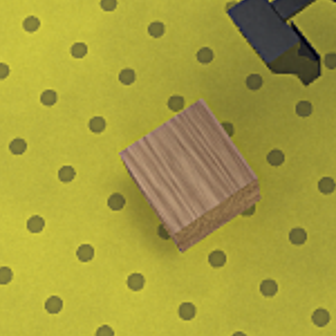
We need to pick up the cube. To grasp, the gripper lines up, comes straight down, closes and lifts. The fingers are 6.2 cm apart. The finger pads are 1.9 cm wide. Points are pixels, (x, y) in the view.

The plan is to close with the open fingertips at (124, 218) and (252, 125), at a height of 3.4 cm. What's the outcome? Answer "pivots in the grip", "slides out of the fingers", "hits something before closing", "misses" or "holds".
holds
